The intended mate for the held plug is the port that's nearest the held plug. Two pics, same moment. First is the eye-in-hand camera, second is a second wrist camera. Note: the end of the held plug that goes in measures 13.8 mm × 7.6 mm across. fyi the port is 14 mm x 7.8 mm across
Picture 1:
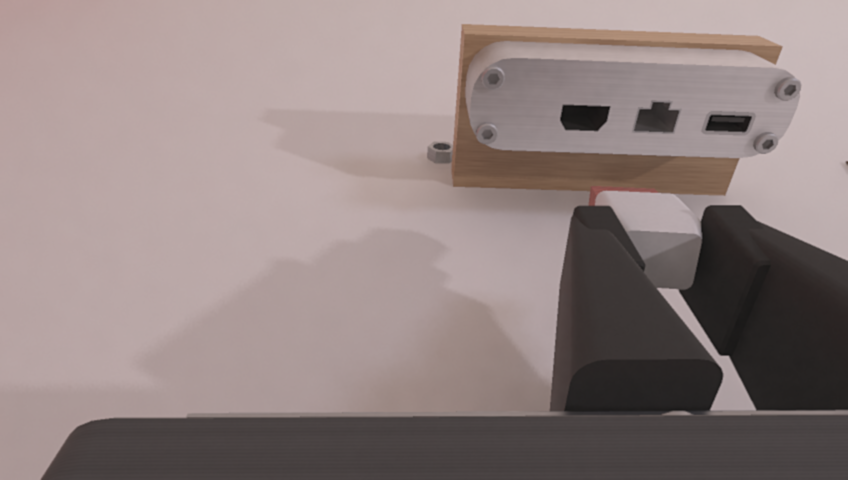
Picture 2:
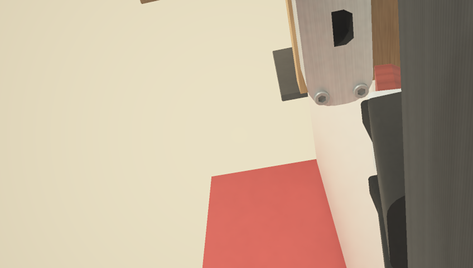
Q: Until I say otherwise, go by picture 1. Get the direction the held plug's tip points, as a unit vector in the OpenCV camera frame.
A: [0.13, -0.36, 0.92]

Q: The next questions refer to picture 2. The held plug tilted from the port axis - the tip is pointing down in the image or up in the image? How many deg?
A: Up, 10 deg

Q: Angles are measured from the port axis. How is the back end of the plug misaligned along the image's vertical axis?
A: Tilted down

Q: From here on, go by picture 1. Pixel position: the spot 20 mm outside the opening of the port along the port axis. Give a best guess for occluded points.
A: [603, 145]

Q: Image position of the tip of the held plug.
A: [619, 202]

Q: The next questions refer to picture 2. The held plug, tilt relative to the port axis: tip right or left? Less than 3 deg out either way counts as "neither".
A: Right

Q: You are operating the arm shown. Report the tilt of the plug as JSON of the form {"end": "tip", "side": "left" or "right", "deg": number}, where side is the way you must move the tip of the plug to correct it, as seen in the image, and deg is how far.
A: {"end": "tip", "side": "left", "deg": 9}

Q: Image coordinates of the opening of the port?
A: [342, 27]

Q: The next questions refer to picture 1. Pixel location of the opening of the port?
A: [583, 118]

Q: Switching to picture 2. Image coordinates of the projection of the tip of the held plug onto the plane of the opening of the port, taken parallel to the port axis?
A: [352, 32]

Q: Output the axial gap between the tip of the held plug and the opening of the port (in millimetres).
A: 45 mm

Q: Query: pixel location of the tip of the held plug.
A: [388, 83]

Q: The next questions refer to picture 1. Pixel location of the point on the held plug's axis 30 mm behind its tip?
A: [653, 254]

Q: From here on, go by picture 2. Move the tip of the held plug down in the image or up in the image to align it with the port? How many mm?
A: Up, 2 mm

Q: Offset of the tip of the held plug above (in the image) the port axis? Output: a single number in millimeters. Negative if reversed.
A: -2

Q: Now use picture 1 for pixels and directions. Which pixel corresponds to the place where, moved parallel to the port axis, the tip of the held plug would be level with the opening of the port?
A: [573, 128]

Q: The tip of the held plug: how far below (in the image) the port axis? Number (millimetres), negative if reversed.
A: 3

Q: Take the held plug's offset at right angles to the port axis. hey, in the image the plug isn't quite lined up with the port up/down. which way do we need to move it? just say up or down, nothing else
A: up
